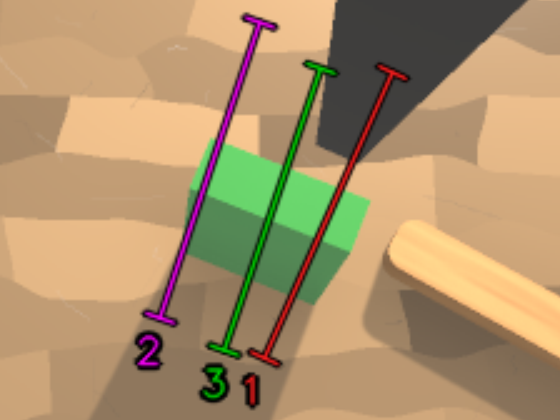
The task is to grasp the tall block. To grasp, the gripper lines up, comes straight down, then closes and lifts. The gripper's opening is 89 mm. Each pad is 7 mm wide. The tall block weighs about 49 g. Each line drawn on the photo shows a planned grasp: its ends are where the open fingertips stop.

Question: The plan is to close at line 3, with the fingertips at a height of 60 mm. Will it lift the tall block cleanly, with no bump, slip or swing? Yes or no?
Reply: Yes
